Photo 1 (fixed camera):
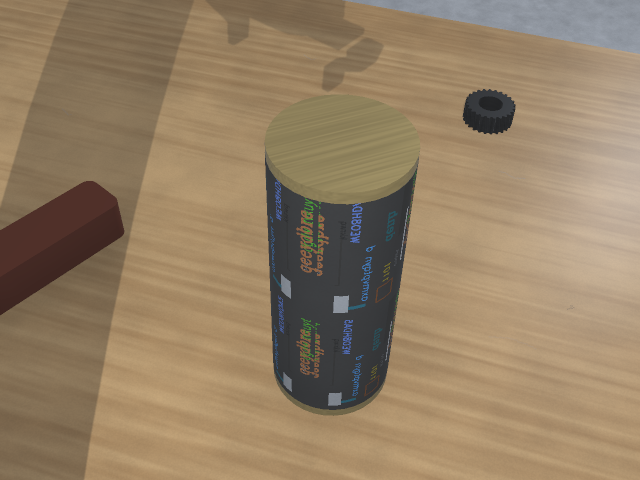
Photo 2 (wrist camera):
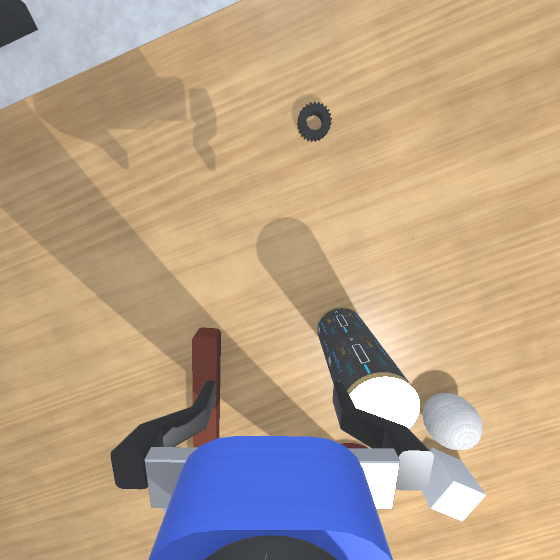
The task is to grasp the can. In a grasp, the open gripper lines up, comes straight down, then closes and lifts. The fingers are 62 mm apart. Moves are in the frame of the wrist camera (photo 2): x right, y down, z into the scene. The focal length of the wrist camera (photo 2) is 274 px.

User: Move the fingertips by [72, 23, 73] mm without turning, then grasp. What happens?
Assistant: It's held firmly, and lifts cleanly.

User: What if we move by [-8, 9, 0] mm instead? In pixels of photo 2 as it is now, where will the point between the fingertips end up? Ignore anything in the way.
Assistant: [259, 408]

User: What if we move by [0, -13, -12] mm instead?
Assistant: [273, 375]

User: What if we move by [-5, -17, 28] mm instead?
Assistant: [267, 346]

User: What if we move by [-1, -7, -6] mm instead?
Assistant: [272, 382]

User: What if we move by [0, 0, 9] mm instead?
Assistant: [274, 385]

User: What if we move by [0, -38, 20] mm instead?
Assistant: [275, 314]

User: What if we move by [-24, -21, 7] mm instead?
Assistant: [231, 348]

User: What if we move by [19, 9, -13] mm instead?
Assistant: [313, 420]
